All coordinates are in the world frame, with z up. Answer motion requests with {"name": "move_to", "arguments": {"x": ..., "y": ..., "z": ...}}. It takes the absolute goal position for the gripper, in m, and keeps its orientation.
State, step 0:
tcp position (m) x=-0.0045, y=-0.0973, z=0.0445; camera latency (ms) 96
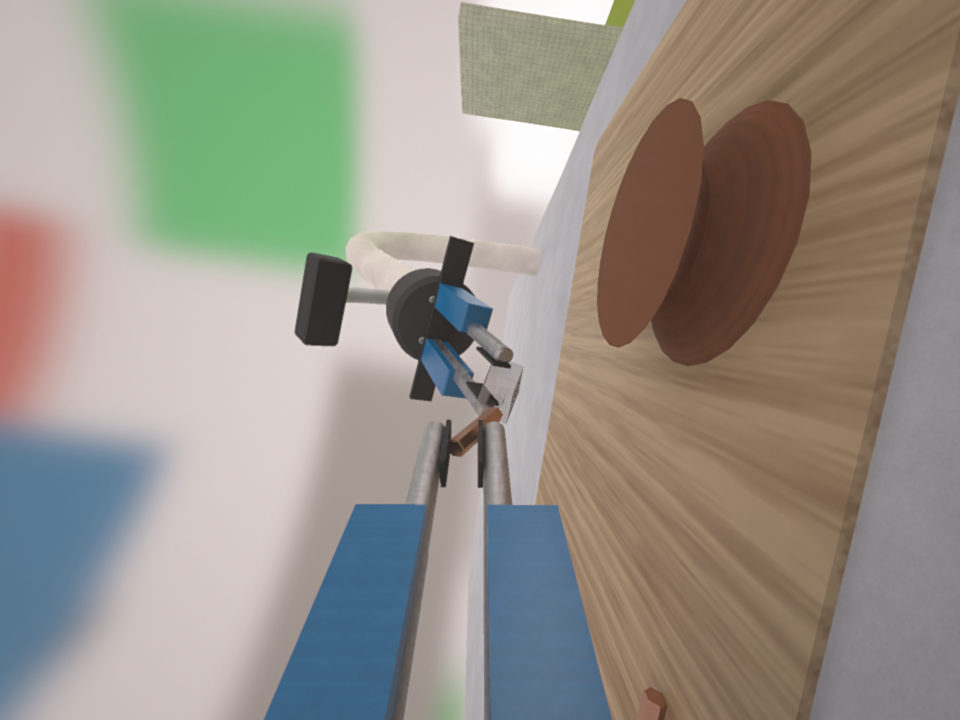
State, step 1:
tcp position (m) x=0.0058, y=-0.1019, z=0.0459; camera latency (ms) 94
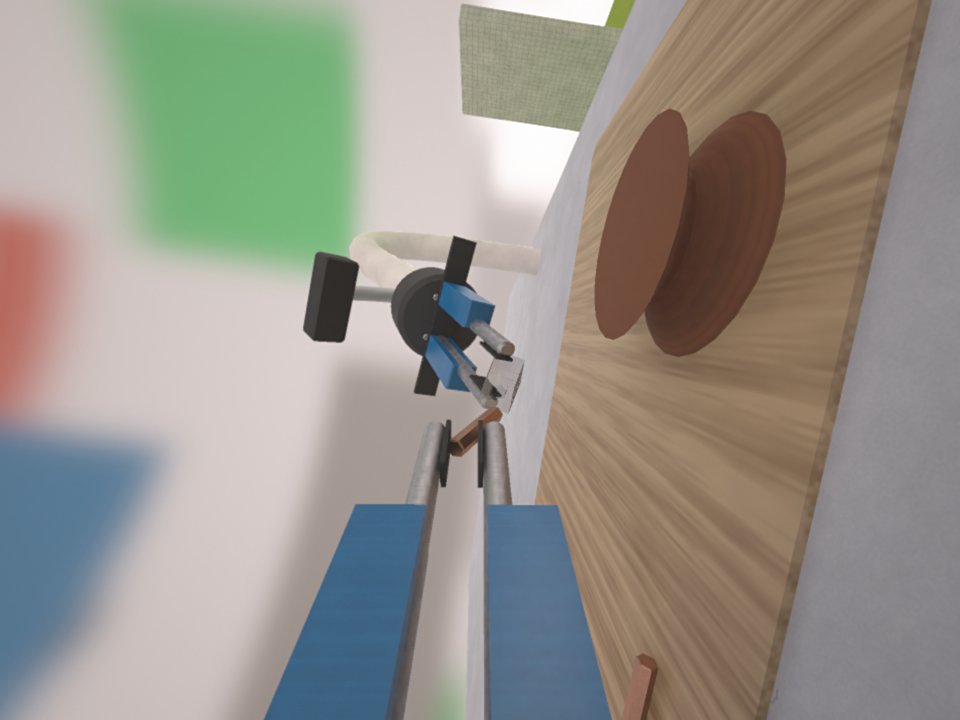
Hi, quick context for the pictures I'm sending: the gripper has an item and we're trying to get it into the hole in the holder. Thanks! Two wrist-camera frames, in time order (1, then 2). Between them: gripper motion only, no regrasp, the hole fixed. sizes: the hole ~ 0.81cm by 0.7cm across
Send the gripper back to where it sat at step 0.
{"name": "move_to", "arguments": {"x": -0.0045, "y": -0.0973, "z": 0.0445}}
